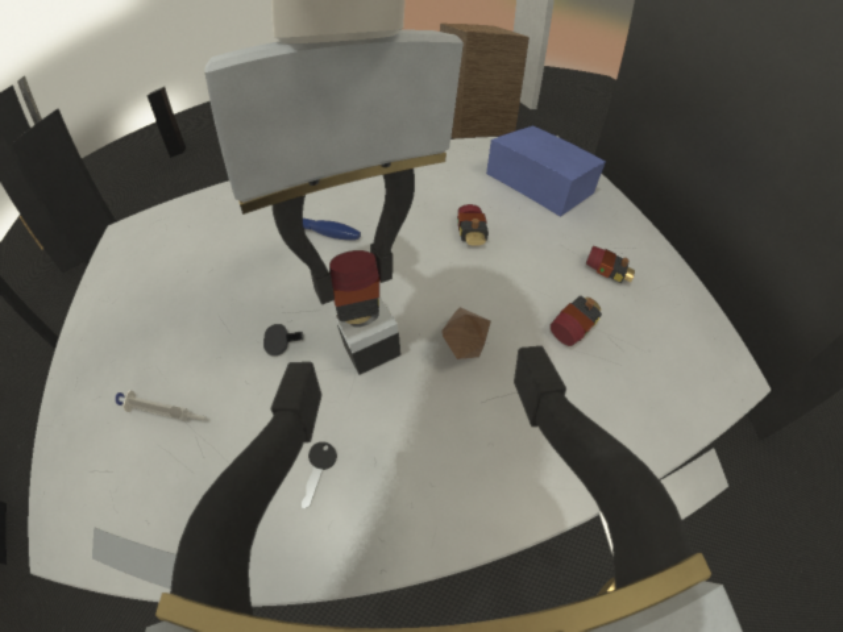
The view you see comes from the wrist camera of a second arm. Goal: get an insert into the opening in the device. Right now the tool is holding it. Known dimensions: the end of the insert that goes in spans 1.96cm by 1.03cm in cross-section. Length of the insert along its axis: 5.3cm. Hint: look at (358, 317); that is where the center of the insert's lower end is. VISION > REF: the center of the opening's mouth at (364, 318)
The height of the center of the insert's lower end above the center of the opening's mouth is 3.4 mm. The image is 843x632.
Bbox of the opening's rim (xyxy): [350, 309, 379, 326]
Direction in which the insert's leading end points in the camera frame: [-0.07, 0.61, 0.79]
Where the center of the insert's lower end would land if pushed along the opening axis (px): (359, 320)
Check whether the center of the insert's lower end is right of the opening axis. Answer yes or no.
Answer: No
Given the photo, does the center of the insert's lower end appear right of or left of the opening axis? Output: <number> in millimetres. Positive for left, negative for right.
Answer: +4.3
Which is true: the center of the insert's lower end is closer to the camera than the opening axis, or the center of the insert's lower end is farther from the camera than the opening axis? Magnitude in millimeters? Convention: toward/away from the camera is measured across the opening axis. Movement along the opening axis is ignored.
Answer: Closer, 1.3 mm
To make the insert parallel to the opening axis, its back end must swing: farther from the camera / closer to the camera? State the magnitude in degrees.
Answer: Closer, 1 deg
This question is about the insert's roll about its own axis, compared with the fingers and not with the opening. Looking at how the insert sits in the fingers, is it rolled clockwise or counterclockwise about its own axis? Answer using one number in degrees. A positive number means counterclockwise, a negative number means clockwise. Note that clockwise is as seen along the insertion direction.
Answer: -11
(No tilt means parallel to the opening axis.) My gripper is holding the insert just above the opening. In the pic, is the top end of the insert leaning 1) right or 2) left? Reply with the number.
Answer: 1
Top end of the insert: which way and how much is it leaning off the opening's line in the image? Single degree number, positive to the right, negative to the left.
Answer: 4°
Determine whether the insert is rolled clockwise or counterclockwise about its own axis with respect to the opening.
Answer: Clockwise
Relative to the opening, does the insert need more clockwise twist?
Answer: No.
